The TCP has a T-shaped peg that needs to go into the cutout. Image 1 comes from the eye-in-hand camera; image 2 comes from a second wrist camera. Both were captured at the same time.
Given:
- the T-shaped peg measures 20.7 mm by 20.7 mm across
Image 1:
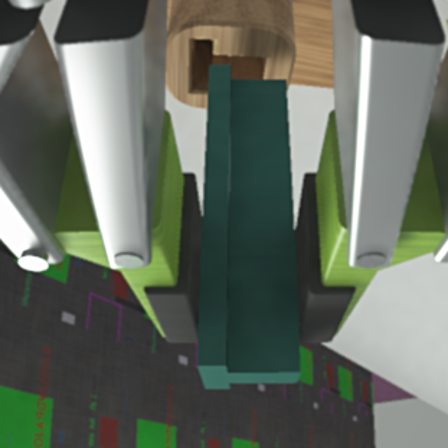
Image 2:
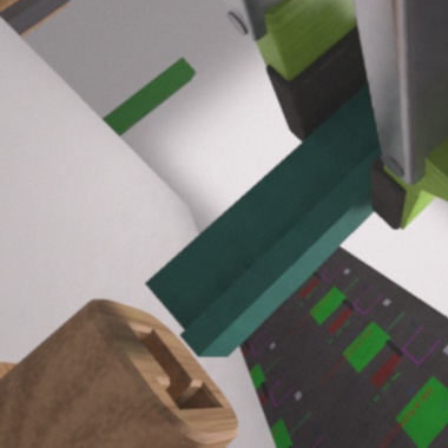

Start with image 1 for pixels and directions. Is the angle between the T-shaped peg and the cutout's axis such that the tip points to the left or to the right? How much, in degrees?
0°
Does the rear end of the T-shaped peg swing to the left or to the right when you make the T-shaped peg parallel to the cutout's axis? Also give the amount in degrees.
0°
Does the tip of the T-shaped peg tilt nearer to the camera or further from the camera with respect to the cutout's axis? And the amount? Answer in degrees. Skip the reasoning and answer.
0°
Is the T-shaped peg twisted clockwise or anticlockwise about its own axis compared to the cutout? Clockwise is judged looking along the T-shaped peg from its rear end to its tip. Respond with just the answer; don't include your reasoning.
Anticlockwise
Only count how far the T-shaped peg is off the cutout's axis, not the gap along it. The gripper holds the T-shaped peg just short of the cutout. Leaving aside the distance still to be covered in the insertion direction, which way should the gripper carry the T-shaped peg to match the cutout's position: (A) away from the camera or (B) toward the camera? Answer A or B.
B
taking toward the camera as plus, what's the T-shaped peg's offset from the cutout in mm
-1.9 mm
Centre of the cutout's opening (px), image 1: (228, 69)
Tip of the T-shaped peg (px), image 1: (248, 90)
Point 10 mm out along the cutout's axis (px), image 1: (227, 94)
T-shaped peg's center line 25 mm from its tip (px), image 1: (249, 160)
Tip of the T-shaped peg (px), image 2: (183, 320)
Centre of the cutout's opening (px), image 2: (171, 365)
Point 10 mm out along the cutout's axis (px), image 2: (209, 328)
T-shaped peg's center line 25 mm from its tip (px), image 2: (271, 238)
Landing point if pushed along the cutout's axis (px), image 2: (157, 344)
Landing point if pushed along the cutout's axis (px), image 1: (248, 74)
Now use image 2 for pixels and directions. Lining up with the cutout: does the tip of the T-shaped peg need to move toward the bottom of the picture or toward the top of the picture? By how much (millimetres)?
5.0 mm down
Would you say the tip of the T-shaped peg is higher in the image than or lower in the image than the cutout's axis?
Higher
